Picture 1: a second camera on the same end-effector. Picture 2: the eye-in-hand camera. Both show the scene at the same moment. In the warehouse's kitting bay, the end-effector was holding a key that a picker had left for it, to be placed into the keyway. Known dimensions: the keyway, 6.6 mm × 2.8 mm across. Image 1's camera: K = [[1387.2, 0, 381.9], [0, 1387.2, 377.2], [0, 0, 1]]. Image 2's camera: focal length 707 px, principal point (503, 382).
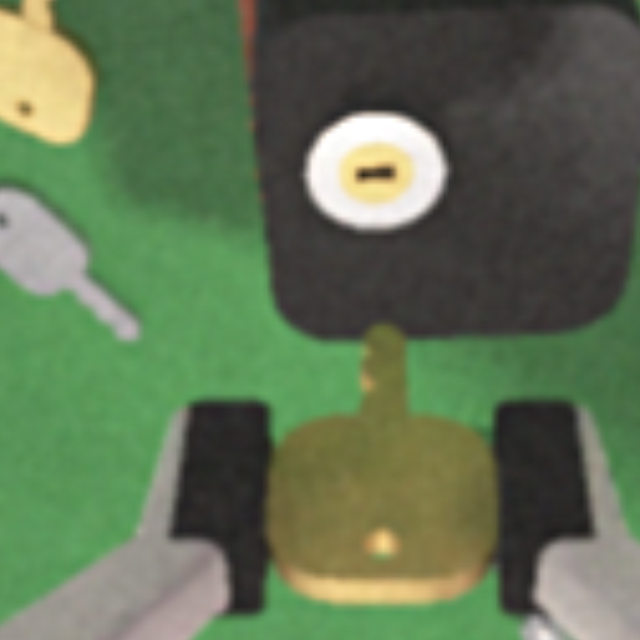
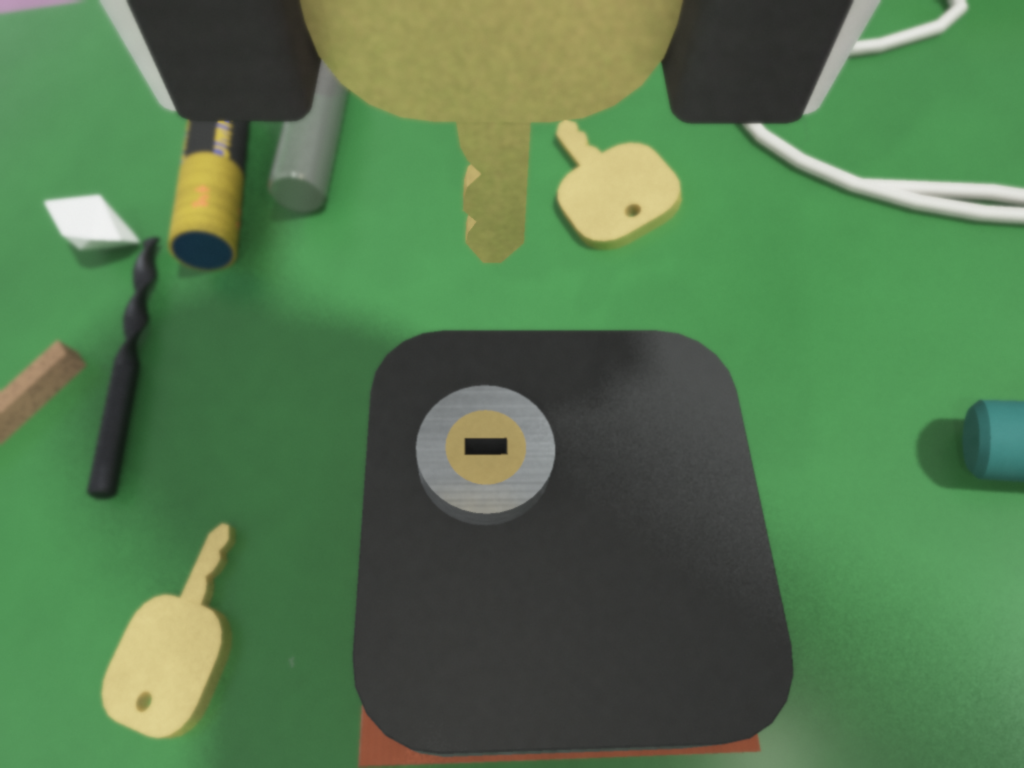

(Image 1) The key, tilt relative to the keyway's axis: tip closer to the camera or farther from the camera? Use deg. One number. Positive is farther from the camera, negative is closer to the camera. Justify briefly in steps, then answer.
If it were straight, the key would be seen about 42° from end-on
It's seen about 40° from end-on
Its rear end leans 42 - 40 = 2° closer to the camera, so its tip points farther from the camera
=> 2
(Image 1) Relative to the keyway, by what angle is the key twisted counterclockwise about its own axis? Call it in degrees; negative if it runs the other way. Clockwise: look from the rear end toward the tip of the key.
-1
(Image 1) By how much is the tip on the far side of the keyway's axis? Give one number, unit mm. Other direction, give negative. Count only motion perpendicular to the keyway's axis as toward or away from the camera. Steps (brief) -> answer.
Image 1: tip at (382, 331), keyway at (376, 173)
Image 2: tip at (492, 253), keyway at (485, 446)
Let g be the gap along the axis, d the offset away from image 1's camera, and s the offset to the right in image 1
s ≈ -0.4 mm
In image 1 it looks 21.0 mm out along the axis: 0.58 g + 0.81 d = 21.0
In image 2 it looks 20.2 mm out along the axis: 0.4 g - 0.91 d + 0.1 s = 20.2
Solving: g = 41.7 mm, d = -3.9 mm
=> -3.9
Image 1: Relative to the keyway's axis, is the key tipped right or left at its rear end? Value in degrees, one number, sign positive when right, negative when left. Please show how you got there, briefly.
Tip at (382, 331)
30 mm back along its center line: (382, 494)
If it were straight, that would be at (391, 500)
The difference has a component of 8.9 px left
At about 8.43 px/mm, that's 8.9 / 8.43 = 1.1 mm
Its rear end leans asin(1.1 / 30) = 2° that way, so its tip points right
=> -2
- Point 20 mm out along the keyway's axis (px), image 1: (380, 253)
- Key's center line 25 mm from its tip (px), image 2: (491, 28)
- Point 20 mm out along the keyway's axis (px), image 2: (490, 384)
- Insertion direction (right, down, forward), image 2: [-0.05, 0.48, 0.88]
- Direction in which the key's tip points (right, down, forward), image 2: [-0.01, 0.52, 0.86]
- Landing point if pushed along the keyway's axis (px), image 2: (482, 423)
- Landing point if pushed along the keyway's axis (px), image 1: (372, 152)
